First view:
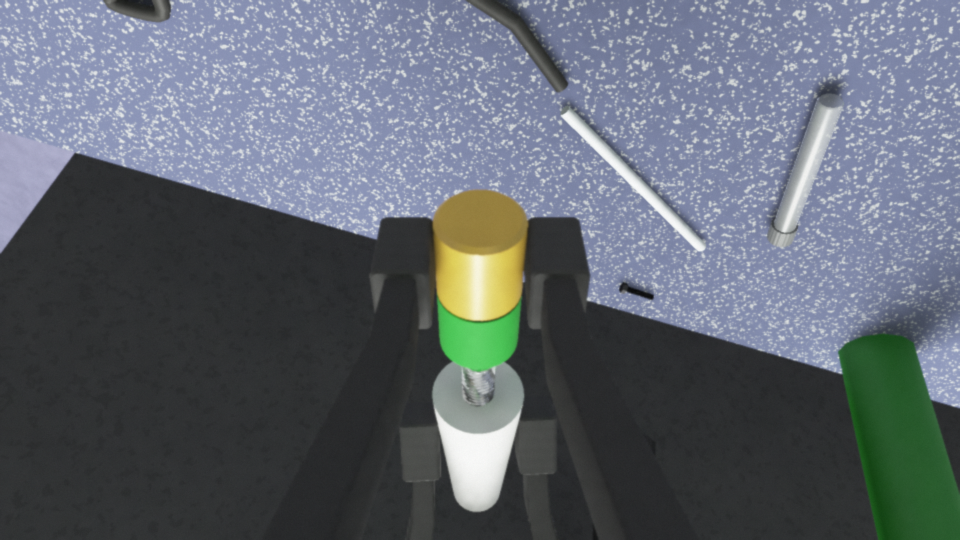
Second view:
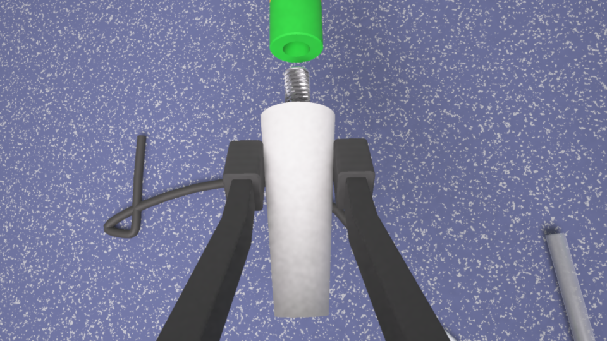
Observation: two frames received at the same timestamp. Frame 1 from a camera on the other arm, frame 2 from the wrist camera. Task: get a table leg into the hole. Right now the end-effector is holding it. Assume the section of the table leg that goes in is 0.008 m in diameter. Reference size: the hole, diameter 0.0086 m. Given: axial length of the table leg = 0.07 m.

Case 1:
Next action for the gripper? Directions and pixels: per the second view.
It's lined up and straight, so slide it straight in.
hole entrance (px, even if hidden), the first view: (478, 337)
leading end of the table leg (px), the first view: (478, 357)
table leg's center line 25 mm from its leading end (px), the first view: (477, 413)
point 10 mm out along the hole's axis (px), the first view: (478, 363)
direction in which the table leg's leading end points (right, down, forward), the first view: [0.01, -0.67, -0.75]
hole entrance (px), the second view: (296, 49)
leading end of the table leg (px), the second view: (297, 72)
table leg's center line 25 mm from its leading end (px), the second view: (298, 149)
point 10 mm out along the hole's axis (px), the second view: (297, 78)
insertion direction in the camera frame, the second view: [-0.02, -0.96, 0.27]
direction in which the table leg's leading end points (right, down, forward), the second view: [-0.02, -0.96, 0.27]
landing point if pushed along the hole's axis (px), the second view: (296, 49)
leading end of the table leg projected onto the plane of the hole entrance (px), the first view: (478, 336)
